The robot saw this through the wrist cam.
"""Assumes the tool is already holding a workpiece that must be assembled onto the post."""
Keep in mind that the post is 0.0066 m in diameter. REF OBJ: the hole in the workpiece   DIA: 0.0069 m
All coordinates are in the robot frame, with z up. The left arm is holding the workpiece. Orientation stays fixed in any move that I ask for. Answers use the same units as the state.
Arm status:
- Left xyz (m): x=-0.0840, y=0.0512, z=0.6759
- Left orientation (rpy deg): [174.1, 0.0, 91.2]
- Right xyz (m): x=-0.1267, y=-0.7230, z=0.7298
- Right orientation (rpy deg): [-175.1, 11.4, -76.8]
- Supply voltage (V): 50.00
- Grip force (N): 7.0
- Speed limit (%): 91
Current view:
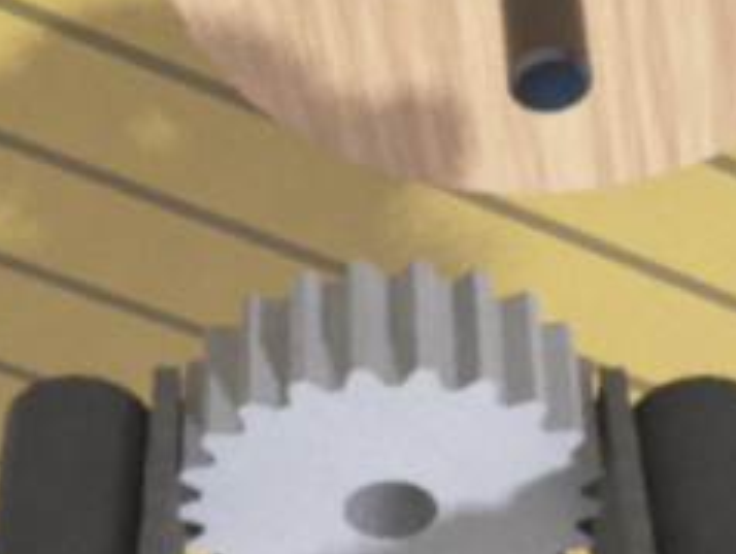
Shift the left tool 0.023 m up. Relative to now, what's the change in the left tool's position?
x=0.0000, y=0.0000, z=0.0230
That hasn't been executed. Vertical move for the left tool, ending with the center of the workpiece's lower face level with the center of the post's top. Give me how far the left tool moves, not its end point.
x=0.0000, y=0.0000, z=-0.0203
